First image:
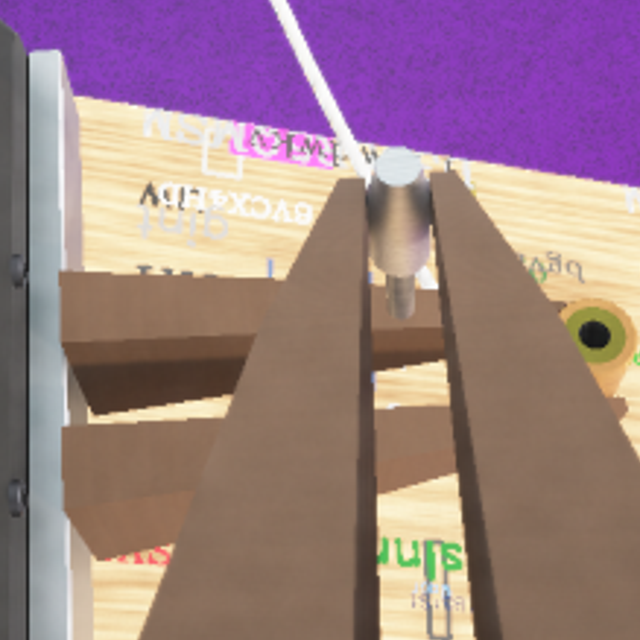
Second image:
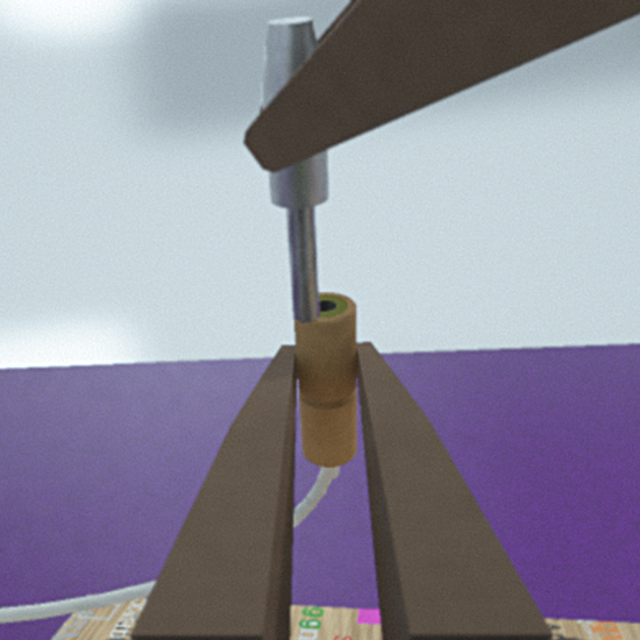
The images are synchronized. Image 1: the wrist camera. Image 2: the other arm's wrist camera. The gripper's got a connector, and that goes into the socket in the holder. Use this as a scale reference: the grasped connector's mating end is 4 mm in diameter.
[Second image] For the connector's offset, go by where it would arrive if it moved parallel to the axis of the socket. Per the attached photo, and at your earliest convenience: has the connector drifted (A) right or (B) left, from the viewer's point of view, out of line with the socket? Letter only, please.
B

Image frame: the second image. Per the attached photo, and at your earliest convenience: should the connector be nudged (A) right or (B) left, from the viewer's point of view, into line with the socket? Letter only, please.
A

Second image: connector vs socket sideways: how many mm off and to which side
3 mm, left

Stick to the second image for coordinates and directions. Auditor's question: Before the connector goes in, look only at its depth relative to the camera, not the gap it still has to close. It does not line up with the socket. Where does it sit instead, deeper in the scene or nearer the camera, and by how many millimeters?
Nearer the camera, 29 mm

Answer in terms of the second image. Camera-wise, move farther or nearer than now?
Farther
